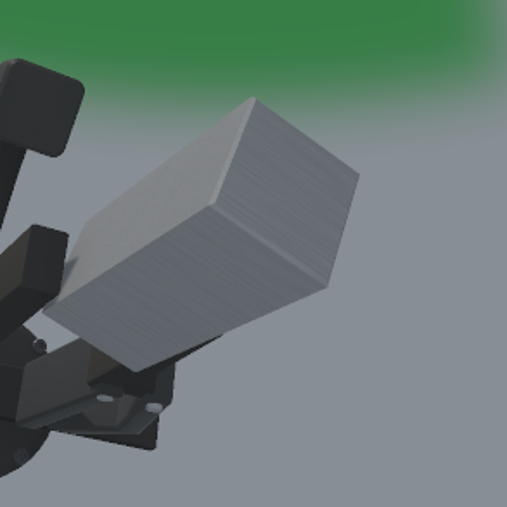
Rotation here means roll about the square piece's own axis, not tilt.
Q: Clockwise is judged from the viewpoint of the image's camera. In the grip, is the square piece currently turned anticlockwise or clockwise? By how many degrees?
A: 17 degrees clockwise

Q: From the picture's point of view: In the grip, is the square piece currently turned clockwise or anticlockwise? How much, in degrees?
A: 17 degrees clockwise
